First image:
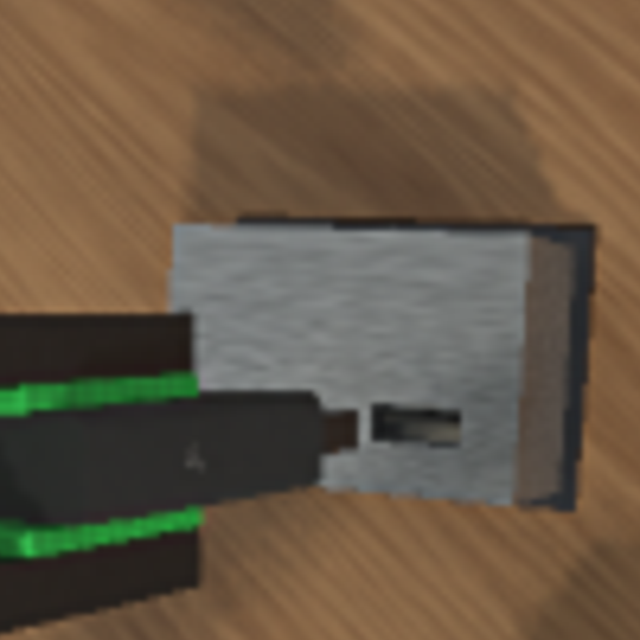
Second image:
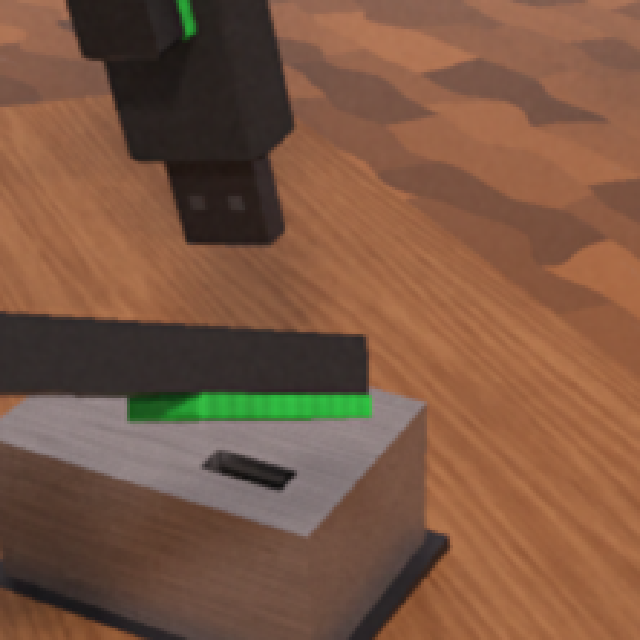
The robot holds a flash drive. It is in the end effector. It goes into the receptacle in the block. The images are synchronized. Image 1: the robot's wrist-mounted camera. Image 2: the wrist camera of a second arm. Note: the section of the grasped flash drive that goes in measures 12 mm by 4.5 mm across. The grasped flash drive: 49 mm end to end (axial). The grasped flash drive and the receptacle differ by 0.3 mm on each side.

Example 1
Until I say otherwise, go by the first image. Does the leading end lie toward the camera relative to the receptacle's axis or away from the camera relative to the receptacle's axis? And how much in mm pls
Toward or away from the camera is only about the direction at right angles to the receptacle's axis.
0.1 mm away
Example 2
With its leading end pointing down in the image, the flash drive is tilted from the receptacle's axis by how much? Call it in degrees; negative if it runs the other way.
-1.3
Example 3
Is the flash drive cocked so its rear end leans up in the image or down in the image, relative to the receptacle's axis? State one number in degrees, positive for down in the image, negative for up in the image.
1.3
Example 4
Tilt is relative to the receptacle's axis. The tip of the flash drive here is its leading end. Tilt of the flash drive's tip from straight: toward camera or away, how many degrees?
Toward, 9.9°
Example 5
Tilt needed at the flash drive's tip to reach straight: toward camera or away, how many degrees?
Away, 9.9°
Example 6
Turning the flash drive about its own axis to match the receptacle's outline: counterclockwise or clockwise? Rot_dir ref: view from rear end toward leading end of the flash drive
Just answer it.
clockwise
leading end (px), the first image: (313, 428)
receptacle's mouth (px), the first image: (414, 425)
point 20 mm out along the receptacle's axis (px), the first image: (359, 431)
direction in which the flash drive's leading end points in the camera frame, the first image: [0.61, -0.01, 0.80]
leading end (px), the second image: (236, 238)
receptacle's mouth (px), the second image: (248, 469)
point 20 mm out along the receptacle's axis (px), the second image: (240, 340)
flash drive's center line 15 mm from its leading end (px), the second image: (207, 121)
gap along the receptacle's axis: 33.8 mm
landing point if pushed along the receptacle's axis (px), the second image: (250, 466)
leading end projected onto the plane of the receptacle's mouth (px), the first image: (413, 419)
